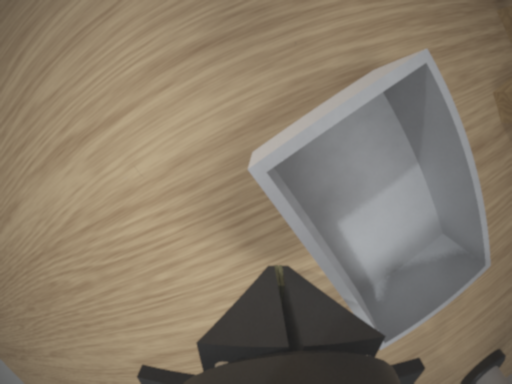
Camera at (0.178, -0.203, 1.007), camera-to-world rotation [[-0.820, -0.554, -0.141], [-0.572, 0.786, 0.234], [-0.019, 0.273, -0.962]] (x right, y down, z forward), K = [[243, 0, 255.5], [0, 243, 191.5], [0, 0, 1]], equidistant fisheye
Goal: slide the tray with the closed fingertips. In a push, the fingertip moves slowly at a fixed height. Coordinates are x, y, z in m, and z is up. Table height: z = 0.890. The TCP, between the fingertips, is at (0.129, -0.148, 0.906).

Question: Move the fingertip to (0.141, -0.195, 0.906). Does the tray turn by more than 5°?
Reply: Yes.
